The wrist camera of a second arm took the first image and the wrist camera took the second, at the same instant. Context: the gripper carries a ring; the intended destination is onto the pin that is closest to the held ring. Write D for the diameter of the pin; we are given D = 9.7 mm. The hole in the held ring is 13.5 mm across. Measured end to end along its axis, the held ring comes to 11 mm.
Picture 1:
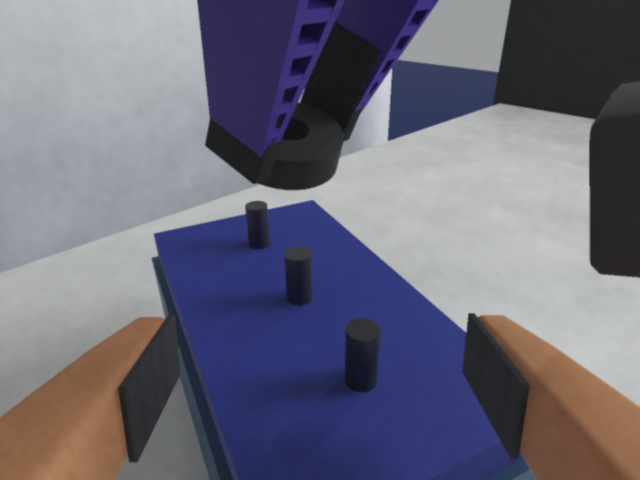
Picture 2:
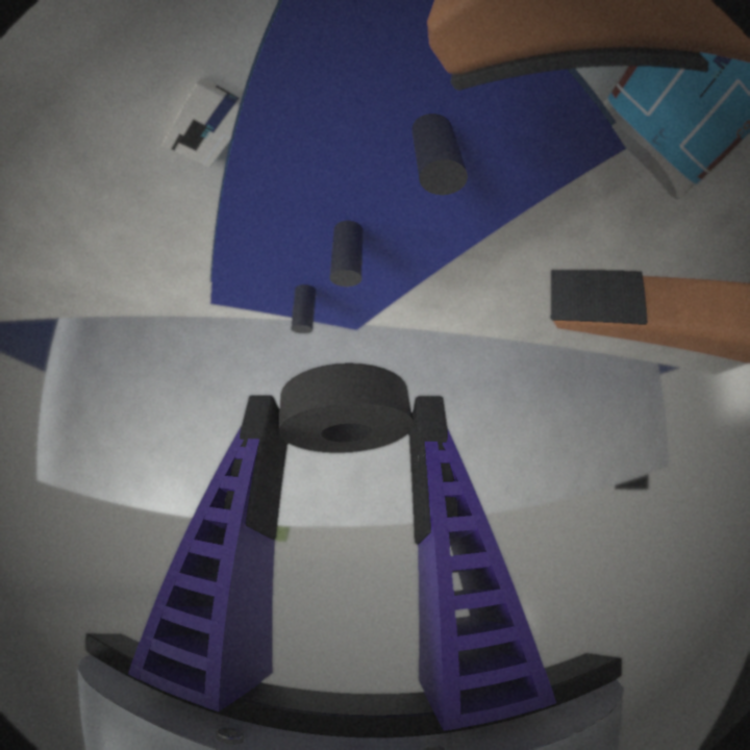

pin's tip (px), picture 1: (297, 253)
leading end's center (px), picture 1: (283, 156)
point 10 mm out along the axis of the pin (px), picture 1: (296, 228)
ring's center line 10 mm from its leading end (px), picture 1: (287, 129)
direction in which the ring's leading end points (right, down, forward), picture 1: [-0.17, 0.71, 0.69]
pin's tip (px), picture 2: (345, 278)
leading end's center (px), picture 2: (344, 397)
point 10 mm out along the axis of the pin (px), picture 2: (344, 308)
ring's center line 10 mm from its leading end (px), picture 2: (346, 431)
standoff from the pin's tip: 35.2 mm
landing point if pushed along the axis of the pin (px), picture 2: (347, 285)
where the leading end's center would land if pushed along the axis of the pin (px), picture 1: (288, 250)
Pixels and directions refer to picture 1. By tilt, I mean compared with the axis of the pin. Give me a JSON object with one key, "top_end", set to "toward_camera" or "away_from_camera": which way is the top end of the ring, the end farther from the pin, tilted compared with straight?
{"top_end": "toward_camera"}
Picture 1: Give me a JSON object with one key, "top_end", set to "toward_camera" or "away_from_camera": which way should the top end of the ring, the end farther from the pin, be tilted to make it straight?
{"top_end": "away_from_camera"}
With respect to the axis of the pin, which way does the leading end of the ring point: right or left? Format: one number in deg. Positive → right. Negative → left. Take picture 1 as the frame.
-9
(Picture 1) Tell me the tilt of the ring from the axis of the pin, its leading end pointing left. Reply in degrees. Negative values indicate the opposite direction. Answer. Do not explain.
9
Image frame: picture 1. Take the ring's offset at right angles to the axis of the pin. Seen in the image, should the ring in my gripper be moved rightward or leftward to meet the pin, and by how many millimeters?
Rightward, 3.1 mm
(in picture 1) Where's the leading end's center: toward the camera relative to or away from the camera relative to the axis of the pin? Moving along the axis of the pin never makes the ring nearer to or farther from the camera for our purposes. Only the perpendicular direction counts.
away
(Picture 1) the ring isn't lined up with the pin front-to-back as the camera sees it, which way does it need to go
forward, toward the camera
